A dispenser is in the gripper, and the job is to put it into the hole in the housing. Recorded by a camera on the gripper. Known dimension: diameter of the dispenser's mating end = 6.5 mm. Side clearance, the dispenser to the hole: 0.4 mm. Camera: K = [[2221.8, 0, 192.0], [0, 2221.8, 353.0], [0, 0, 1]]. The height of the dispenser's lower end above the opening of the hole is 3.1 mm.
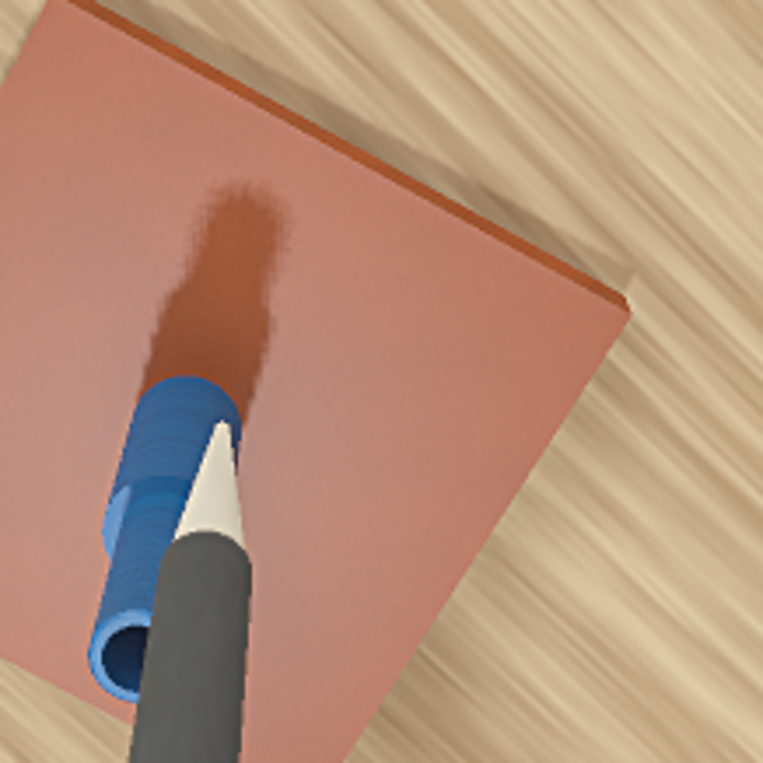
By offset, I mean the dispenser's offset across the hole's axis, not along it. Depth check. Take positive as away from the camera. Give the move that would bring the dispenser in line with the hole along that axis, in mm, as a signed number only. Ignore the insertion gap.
+26.5
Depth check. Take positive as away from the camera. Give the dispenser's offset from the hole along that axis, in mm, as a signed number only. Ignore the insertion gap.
-26.5
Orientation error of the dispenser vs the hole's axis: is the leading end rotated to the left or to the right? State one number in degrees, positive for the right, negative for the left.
-1
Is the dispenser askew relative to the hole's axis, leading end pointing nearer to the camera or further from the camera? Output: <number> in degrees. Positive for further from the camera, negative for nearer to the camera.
-1
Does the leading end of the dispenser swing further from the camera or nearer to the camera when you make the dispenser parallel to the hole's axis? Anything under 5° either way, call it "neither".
neither
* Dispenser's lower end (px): (222, 428)
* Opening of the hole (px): (138, 659)
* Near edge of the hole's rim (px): (144, 625)
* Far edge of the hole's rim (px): (132, 692)
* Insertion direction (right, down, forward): [0.07, -0.30, 0.95]
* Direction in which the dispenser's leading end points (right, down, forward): [0.05, -0.32, 0.94]
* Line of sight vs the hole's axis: 26°
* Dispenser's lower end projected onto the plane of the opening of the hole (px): (224, 417)
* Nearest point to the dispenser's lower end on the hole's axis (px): (135, 672)
